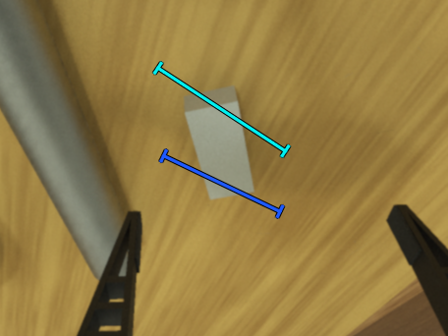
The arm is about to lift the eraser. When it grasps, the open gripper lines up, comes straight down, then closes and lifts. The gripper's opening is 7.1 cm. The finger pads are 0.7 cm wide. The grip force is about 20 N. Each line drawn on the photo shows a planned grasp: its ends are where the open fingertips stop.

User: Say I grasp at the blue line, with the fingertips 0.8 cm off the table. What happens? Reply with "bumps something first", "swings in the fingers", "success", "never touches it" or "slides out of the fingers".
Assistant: slides out of the fingers
